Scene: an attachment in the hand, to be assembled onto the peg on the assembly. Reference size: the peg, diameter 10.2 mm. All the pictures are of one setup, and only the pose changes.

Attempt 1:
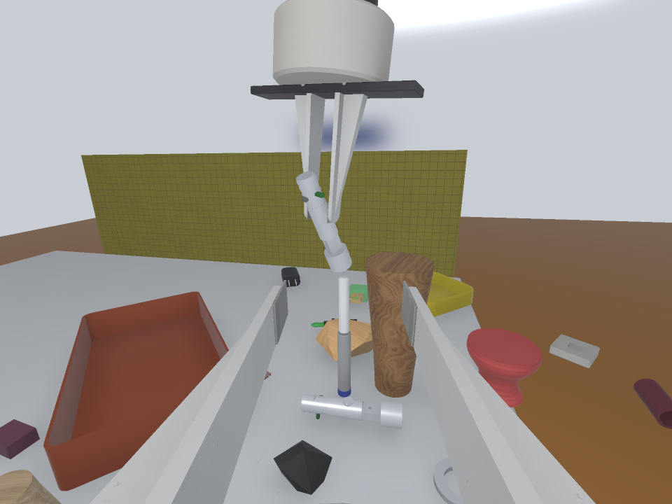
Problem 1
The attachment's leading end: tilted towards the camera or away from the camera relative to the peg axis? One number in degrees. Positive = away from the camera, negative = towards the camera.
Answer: 20

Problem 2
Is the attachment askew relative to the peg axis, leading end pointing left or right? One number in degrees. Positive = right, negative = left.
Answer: 17

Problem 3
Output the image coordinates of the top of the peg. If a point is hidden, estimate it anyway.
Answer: x=344, y=276

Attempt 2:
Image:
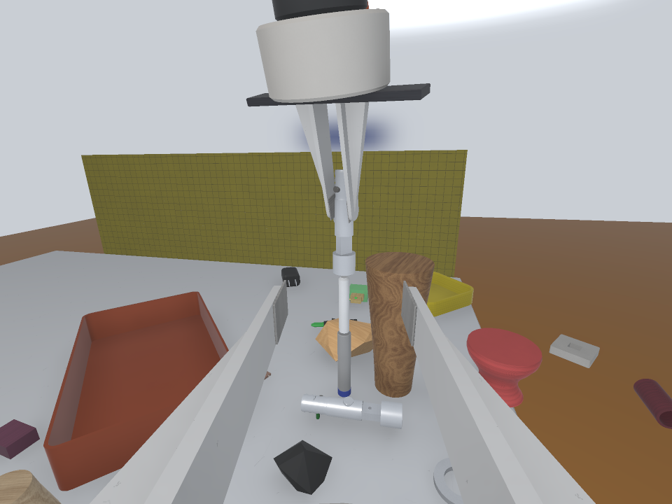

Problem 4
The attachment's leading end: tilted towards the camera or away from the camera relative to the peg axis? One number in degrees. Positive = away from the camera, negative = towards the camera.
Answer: 0

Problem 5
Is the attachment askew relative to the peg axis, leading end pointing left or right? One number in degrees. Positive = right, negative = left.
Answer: 0

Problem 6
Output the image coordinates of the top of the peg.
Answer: x=344, y=276

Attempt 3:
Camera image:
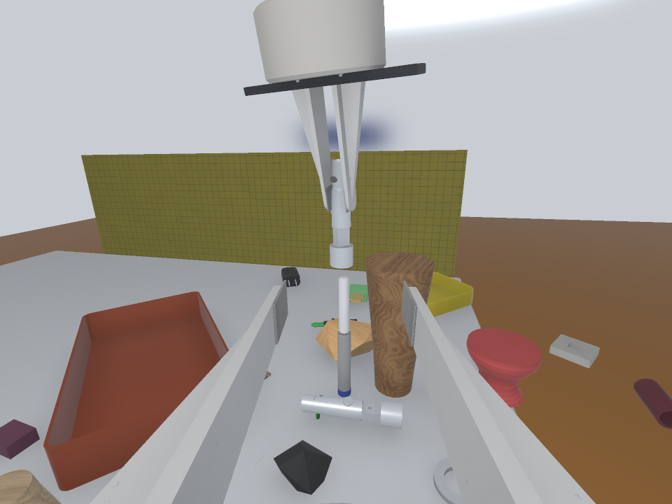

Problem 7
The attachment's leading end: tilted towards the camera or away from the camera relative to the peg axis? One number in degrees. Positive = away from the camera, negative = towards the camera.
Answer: 0

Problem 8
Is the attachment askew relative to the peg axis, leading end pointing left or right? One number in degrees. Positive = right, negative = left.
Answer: 0

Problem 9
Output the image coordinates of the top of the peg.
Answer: x=344, y=276

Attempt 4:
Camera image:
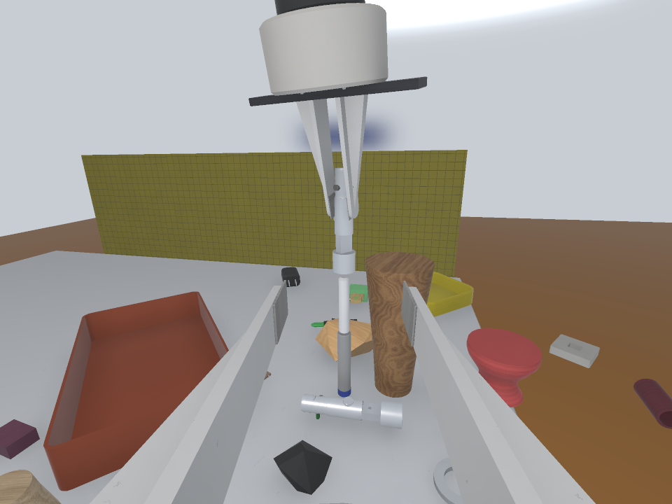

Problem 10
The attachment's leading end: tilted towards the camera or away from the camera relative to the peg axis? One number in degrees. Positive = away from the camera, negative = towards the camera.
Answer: 0

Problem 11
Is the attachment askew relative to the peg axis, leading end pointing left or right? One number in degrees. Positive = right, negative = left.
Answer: 0

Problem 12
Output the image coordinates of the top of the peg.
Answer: x=344, y=276

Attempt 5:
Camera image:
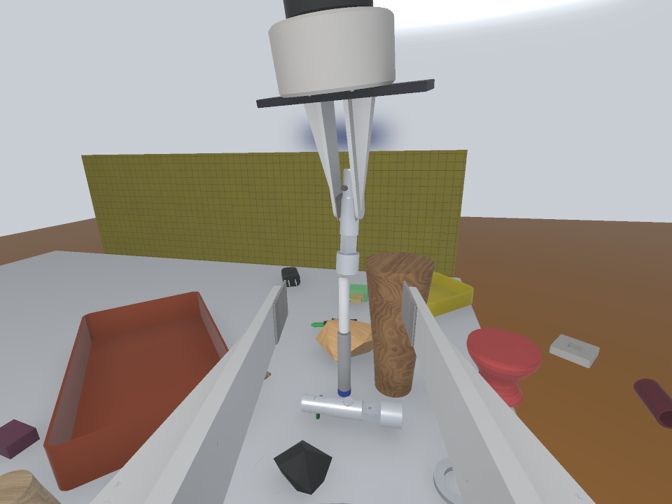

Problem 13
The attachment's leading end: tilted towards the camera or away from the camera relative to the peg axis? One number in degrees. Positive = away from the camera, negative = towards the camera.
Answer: -4

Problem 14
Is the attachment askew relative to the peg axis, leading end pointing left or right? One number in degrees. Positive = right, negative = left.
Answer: -3

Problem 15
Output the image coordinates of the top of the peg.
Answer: x=344, y=276

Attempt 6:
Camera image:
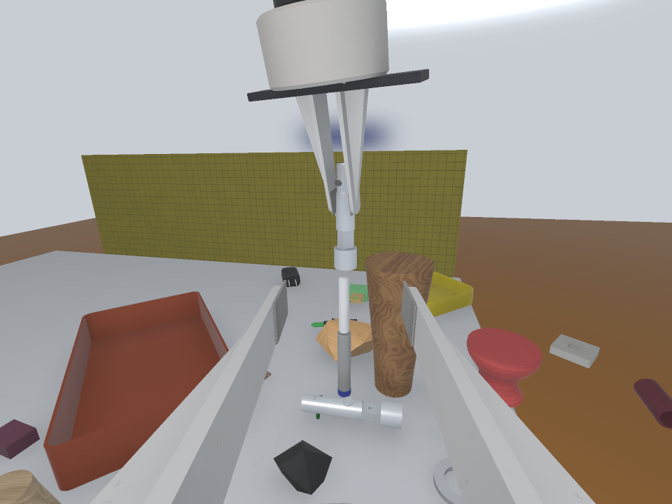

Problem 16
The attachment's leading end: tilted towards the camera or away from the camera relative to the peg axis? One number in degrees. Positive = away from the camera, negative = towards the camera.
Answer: 0

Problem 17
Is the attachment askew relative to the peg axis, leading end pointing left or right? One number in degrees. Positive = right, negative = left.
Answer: 0

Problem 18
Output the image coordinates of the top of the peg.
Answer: x=344, y=276

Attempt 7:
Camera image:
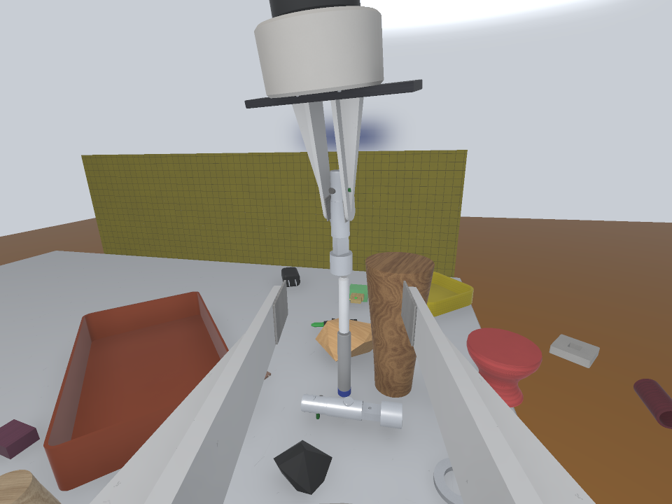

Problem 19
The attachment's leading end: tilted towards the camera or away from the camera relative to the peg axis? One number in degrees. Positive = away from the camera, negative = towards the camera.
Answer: 4

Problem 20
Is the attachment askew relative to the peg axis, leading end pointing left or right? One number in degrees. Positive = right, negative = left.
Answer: 1

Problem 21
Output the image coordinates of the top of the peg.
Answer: x=344, y=276

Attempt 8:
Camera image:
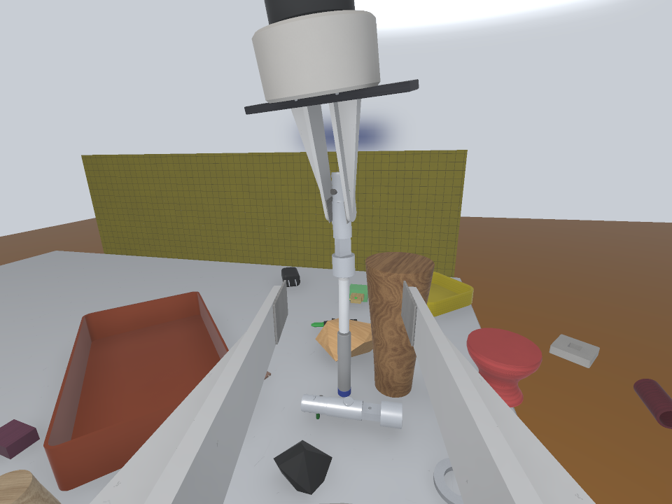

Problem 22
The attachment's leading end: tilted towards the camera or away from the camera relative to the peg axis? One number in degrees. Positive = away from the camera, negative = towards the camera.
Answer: -1

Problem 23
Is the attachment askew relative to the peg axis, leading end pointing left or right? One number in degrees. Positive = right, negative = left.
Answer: 2

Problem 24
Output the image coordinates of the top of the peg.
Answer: x=344, y=276
